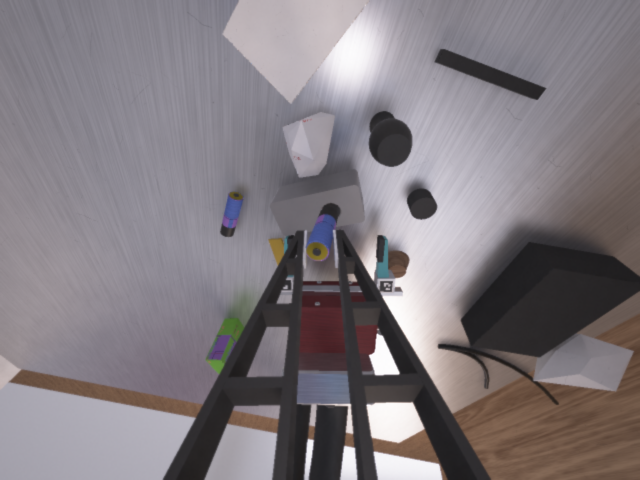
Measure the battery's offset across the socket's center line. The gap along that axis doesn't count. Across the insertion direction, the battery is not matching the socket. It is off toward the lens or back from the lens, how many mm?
Toward the lens, 8.6 mm.
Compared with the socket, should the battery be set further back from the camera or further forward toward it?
Further back
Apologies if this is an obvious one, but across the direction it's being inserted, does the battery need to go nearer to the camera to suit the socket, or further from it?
further
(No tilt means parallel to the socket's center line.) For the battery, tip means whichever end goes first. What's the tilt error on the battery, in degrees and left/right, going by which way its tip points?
5° right
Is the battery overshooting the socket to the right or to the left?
left
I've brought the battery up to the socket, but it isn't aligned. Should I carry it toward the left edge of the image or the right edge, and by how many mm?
The right edge, 1.4 mm
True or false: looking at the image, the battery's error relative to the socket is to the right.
False
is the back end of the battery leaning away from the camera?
no
